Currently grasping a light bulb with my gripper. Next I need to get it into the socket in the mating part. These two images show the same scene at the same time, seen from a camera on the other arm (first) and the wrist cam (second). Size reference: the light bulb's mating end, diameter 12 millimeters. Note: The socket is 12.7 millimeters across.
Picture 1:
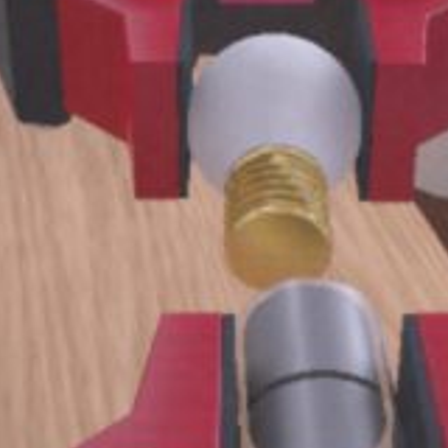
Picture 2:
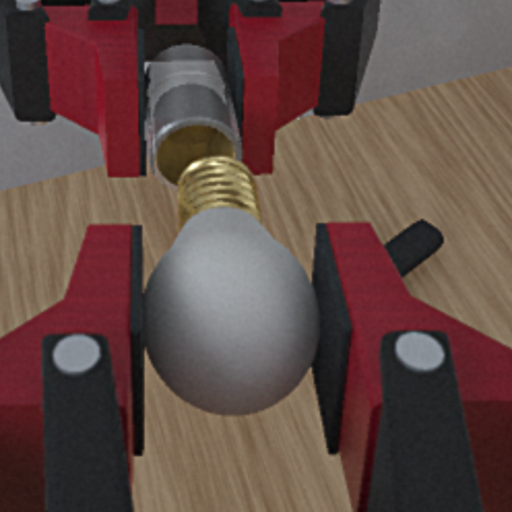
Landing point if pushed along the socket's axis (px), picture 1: (284, 317)
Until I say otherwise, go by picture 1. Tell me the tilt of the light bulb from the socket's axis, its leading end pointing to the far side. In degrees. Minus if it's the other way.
0
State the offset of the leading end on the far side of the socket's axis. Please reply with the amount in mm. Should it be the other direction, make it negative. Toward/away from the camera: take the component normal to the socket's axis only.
-3
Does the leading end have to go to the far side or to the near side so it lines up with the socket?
Far side
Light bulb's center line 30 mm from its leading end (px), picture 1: (273, 104)
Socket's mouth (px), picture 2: (195, 157)
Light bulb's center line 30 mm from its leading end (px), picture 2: (232, 345)
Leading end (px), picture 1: (278, 253)
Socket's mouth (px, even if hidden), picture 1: (306, 334)
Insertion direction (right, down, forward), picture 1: [0.02, 0.44, -0.90]
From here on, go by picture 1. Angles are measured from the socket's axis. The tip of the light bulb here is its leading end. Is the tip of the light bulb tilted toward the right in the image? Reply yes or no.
no
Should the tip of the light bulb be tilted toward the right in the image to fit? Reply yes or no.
yes
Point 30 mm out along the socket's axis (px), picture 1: (286, 166)
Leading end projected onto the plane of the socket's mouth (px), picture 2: (209, 145)
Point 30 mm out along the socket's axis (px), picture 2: (214, 298)
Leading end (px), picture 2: (216, 186)
